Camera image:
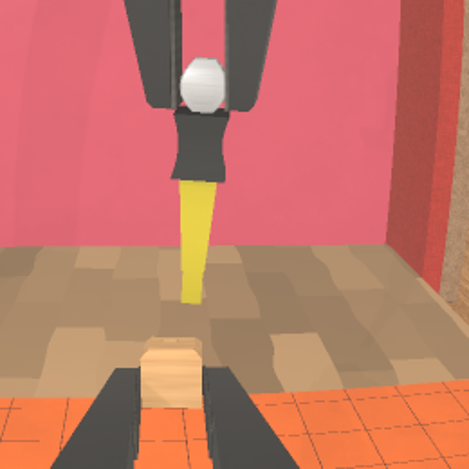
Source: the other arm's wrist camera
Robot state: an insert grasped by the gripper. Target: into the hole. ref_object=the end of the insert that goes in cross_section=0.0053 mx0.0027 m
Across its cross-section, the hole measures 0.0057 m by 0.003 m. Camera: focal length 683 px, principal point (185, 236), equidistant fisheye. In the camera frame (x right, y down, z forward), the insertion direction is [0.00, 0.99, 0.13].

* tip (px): (191, 301)
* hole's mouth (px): (169, 340)
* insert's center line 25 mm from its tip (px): (196, 214)
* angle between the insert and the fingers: 4°
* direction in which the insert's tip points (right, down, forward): [-0.05, 0.93, 0.36]
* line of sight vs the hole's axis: 74°
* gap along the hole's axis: 11.4 mm
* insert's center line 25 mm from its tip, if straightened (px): (191, 209)
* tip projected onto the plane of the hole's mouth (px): (191, 341)
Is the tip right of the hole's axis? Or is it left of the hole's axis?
right
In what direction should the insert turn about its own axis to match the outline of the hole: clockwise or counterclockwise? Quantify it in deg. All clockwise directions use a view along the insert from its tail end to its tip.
Unclear from this view: somewhere between 17° clockwise and 27° counterclockwise. I'd look again from closer, or from another side.
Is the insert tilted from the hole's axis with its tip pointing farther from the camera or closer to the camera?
farther
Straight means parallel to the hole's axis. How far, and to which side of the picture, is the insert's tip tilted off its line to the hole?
3° to the left
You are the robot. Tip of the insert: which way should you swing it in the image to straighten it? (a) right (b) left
a
